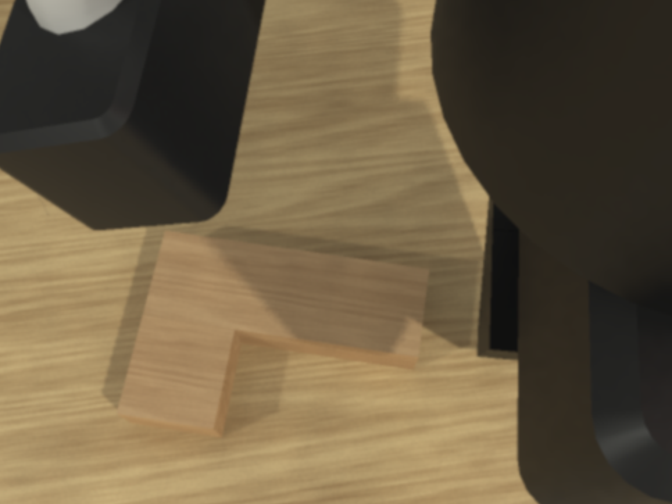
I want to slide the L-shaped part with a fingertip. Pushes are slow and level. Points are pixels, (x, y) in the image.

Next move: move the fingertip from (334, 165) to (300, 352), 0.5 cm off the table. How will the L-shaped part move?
It slides, and turns clockwise by about 20° (seen from above).
